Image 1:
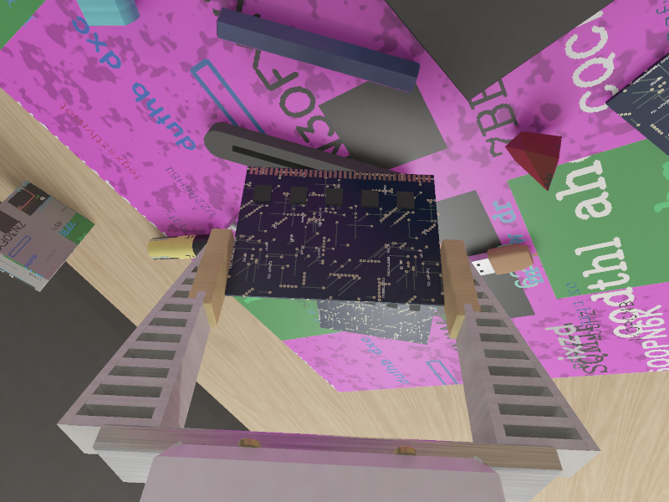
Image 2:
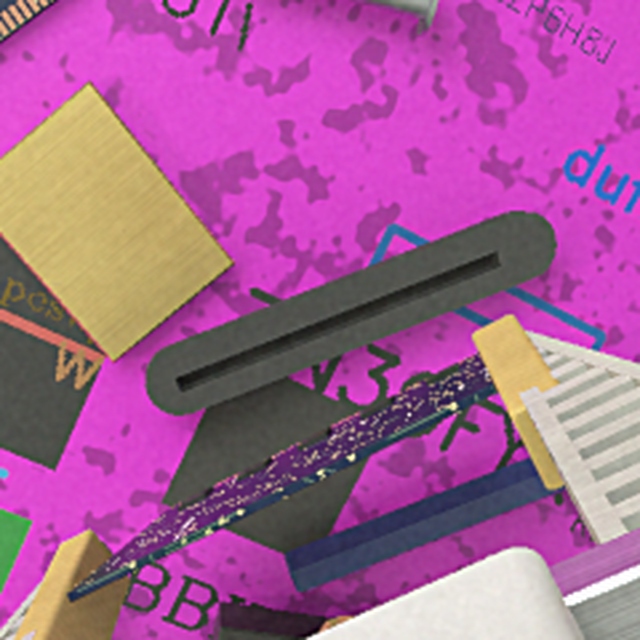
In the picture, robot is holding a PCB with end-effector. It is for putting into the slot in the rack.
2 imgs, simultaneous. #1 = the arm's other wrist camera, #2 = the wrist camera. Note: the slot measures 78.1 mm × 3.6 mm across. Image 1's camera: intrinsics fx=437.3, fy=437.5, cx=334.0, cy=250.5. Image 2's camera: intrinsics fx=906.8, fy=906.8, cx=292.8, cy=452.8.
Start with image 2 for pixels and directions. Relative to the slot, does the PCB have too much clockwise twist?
No.
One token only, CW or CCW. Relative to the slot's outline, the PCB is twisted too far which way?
CCW
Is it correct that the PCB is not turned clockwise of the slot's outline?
Yes
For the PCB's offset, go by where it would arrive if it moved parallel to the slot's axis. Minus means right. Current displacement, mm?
6 mm
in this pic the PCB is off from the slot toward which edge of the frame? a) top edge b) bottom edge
b
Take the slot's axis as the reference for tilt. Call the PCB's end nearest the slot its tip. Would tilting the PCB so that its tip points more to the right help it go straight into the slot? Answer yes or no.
no
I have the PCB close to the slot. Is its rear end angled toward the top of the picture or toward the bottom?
Top
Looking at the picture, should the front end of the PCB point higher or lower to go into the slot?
higher
